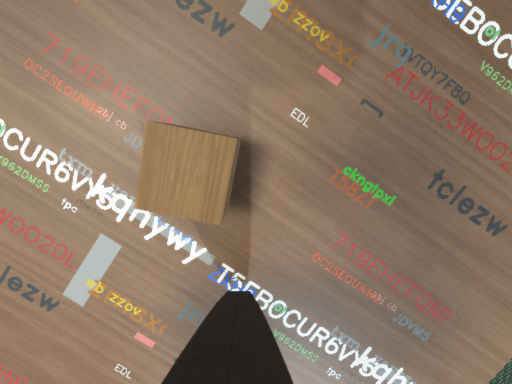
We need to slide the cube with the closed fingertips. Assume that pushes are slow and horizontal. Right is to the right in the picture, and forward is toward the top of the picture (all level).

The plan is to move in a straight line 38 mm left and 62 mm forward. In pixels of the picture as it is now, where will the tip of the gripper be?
(153, 170)

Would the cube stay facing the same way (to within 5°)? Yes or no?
No
